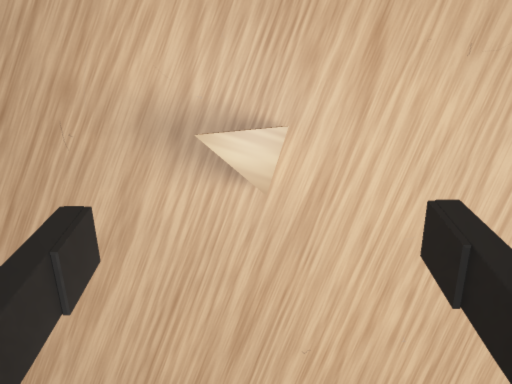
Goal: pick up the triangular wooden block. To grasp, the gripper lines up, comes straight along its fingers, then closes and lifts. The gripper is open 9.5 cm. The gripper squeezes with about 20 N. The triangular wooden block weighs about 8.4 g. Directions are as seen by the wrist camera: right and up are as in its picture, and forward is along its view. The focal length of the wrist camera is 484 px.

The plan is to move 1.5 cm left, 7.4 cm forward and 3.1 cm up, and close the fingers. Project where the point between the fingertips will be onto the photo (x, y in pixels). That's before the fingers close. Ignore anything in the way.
(225, 147)

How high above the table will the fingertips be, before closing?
1.0 cm

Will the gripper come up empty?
No
